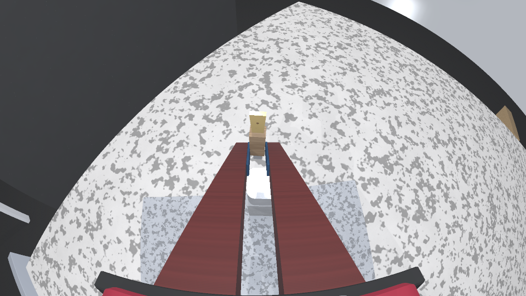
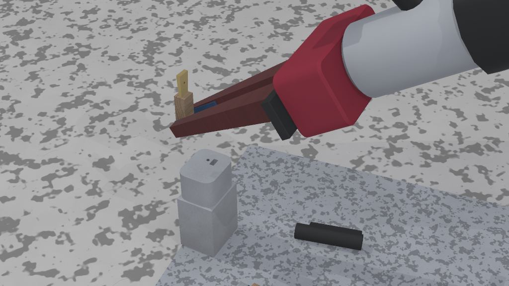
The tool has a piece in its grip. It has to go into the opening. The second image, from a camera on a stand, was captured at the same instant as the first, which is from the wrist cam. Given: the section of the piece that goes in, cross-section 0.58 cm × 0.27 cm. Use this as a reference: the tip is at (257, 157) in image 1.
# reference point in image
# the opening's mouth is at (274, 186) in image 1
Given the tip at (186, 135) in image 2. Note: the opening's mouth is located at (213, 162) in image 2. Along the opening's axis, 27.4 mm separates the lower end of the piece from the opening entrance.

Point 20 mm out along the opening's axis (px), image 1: (276, 177)
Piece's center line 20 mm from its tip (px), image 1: (257, 142)
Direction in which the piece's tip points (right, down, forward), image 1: [-0.02, 0.50, 0.87]
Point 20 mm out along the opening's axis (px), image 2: (212, 138)
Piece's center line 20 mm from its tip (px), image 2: (184, 110)
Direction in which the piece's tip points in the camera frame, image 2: [0.00, 0.80, 0.60]
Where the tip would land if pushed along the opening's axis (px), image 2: (188, 168)
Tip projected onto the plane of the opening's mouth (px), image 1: (257, 172)

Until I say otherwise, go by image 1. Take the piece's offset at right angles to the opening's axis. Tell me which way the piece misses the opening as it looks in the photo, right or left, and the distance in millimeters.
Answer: Left, 14 millimeters

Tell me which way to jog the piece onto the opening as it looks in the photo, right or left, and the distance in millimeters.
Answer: Right, 14 millimeters

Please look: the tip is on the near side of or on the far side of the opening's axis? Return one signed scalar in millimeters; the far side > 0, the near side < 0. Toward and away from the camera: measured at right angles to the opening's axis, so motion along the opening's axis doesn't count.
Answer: +10

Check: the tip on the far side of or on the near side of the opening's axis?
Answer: Far side

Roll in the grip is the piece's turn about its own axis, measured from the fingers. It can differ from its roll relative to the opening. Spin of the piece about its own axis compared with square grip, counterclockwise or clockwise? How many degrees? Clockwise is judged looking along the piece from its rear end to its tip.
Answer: Hard to tell from this view: somewhere between 17 degrees clockwise and 16 degrees counterclockwise. A closer look or another angle would help.

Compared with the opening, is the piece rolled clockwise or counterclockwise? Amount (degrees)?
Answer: Hard to tell from this view: somewhere between 22 degrees clockwise and 11 degrees counterclockwise. I'd look again from closer, or from another side.

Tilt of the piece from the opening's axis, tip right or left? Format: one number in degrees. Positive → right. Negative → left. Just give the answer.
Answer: 0

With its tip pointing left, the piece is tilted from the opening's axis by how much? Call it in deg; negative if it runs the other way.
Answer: 0

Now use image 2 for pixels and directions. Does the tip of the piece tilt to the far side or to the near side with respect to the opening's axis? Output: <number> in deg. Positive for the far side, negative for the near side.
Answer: 0
